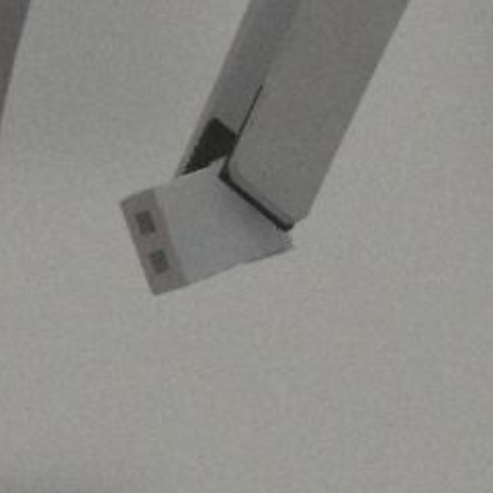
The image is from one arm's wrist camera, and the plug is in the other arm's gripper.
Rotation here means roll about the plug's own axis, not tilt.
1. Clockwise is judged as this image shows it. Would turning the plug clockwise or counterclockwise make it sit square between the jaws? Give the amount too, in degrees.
7.9 deg counterclockwise
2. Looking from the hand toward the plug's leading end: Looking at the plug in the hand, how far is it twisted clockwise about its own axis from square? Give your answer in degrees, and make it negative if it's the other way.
-7.9
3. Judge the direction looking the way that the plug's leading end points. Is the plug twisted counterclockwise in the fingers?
Yes
